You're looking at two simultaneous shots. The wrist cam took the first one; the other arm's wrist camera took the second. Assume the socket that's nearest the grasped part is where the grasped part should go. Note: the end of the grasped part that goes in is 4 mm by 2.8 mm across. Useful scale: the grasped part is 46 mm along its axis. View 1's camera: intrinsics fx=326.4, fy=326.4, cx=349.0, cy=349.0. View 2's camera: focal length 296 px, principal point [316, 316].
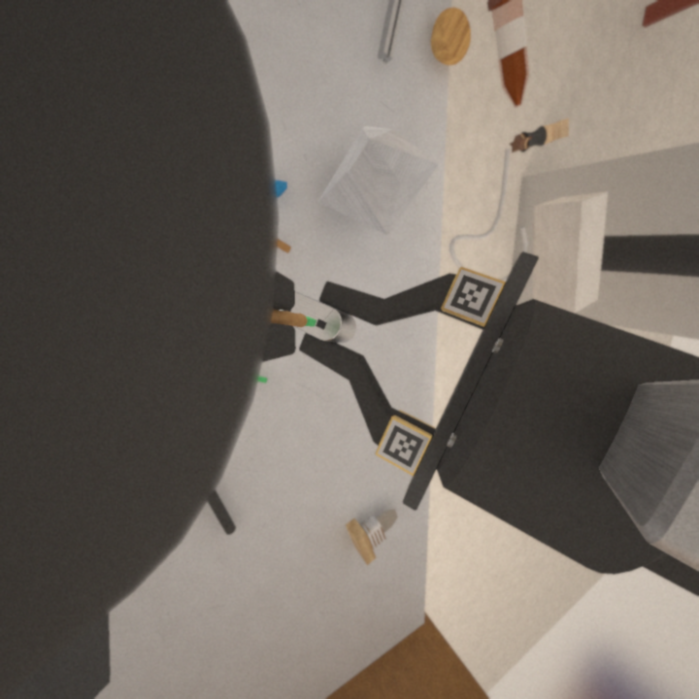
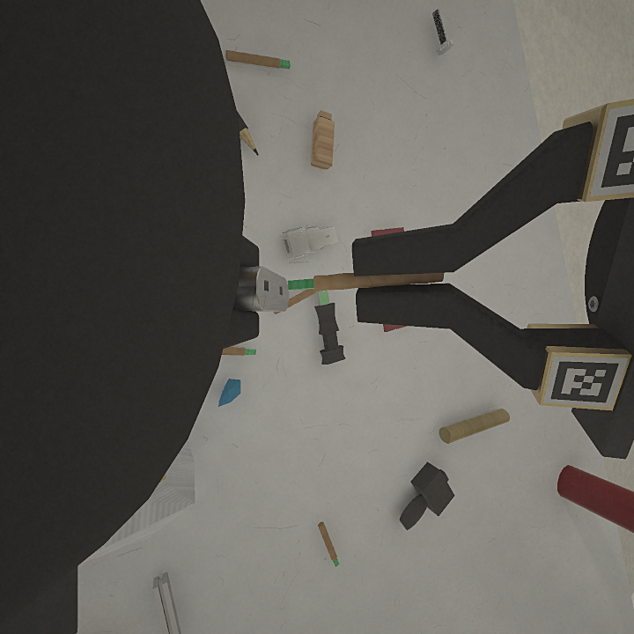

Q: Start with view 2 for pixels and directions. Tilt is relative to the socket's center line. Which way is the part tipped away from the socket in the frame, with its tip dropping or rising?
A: dropping
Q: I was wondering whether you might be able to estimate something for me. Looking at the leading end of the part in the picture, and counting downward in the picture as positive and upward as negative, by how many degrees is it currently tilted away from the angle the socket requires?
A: +3.5°
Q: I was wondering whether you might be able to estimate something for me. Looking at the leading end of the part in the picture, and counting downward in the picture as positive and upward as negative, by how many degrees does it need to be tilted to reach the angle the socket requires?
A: -3.5°
